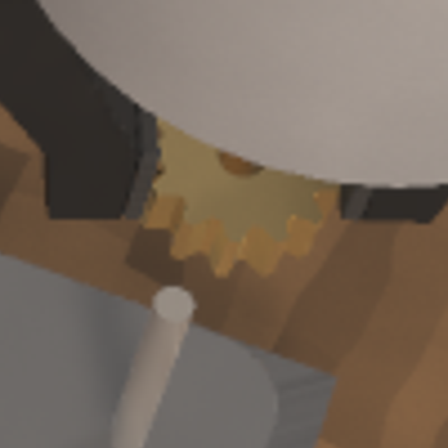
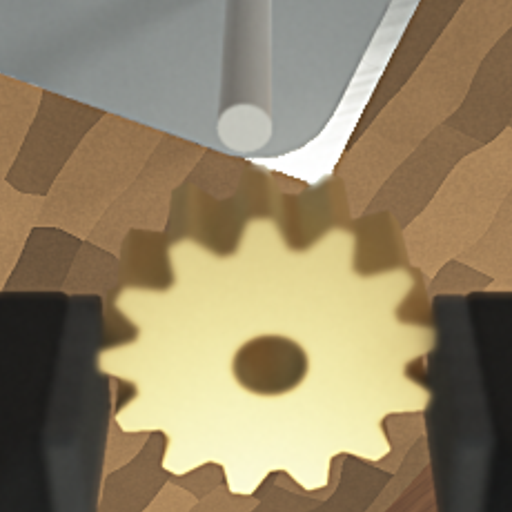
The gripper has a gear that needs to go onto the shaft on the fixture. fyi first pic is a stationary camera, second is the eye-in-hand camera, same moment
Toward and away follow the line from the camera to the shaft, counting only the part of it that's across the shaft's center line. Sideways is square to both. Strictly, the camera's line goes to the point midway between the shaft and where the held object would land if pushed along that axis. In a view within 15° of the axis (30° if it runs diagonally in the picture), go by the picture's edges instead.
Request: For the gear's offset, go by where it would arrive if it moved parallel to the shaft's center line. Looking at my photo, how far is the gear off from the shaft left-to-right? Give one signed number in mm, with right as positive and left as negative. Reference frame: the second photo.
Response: +2 mm
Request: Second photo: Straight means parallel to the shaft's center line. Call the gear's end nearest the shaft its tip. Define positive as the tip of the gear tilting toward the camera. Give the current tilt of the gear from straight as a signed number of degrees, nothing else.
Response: -3
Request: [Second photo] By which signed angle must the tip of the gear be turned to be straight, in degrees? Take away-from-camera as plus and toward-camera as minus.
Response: -3°
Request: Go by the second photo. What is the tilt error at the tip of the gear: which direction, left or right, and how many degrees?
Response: Left, 2°
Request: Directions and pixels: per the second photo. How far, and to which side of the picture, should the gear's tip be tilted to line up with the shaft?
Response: 2° to the right
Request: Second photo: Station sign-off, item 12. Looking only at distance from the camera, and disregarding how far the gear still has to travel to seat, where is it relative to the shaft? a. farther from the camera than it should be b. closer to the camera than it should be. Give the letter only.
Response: b
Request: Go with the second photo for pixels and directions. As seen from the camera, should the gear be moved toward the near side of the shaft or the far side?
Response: far
